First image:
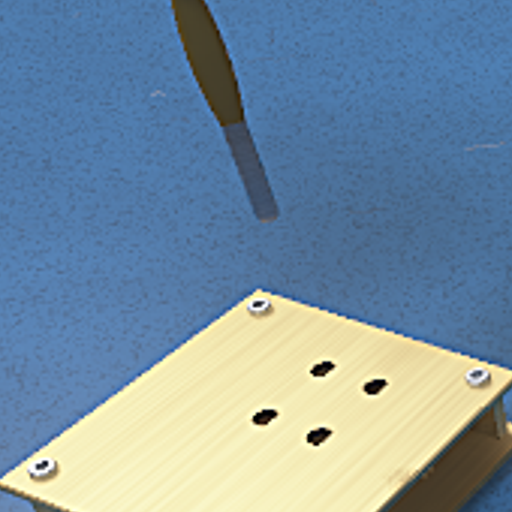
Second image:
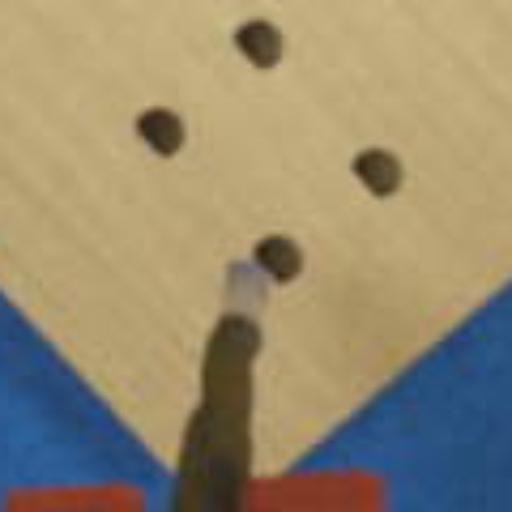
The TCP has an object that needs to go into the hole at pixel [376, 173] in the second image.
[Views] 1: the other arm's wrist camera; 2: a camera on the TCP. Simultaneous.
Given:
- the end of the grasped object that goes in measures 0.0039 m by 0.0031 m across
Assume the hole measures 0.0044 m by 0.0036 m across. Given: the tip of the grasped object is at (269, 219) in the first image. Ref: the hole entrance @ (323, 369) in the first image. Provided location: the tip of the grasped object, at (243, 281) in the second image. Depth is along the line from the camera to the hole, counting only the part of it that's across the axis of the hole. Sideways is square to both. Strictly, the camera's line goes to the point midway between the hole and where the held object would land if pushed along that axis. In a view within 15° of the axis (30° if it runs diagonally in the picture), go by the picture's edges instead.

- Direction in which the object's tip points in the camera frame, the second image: [0.05, -0.09, 0.99]
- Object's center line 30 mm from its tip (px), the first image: (203, 44)
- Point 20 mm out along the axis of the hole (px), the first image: (297, 280)
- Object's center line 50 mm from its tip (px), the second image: (210, 492)
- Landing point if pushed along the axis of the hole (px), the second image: (291, 156)
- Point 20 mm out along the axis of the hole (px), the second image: (360, 236)

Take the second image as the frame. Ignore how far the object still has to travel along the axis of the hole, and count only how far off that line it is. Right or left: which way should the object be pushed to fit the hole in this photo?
It should be pushed to the right.

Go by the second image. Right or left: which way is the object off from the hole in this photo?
It's off to the left.

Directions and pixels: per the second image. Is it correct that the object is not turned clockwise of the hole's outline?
No

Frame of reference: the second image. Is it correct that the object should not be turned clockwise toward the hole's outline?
Yes
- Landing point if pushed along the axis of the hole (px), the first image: (321, 394)
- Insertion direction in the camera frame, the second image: [0.13, -0.16, 0.98]

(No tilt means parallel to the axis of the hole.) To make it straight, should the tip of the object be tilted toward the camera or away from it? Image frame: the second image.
The tip should be tilted 4.8° toward the camera.

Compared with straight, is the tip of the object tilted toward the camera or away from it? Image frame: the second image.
The tip is tilted 4.8° away from the camera.

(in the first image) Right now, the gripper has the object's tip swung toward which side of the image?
Right

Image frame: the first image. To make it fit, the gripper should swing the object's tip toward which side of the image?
Left

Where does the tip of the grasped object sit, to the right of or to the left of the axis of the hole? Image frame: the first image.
Left

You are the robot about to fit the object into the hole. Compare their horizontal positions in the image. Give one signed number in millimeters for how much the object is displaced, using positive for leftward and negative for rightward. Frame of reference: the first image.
+1.6 mm
